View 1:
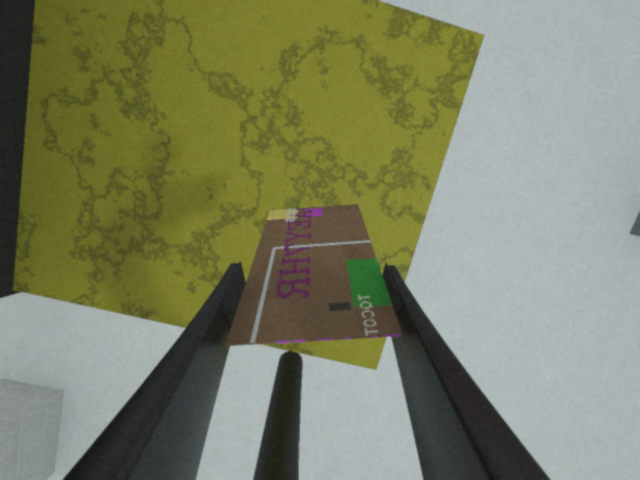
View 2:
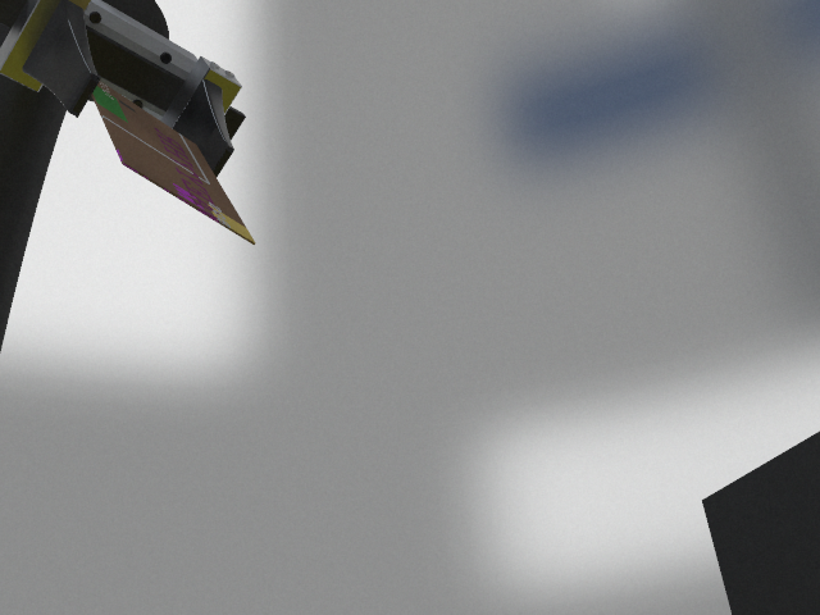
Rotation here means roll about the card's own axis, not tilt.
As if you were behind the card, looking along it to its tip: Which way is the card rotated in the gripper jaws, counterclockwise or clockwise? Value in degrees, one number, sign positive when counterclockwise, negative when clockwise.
6
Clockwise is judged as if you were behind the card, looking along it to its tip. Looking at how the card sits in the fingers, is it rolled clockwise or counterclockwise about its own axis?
Counterclockwise
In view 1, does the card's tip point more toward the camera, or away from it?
Away
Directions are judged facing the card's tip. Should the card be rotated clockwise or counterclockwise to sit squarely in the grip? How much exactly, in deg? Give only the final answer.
6° counterclockwise
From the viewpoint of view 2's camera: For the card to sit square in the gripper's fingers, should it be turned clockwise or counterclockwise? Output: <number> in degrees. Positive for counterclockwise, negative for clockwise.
6
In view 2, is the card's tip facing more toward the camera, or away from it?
Toward
